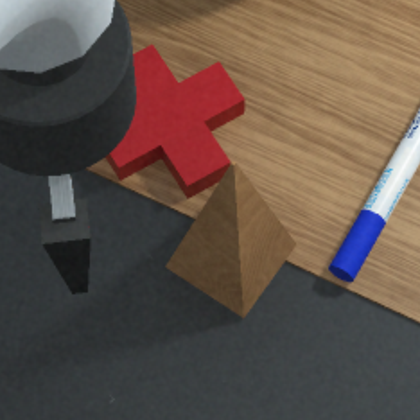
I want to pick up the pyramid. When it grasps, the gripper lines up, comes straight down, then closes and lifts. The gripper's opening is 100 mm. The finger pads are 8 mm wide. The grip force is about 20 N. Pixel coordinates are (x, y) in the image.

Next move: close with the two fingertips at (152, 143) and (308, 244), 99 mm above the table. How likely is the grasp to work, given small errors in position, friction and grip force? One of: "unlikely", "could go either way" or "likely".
likely
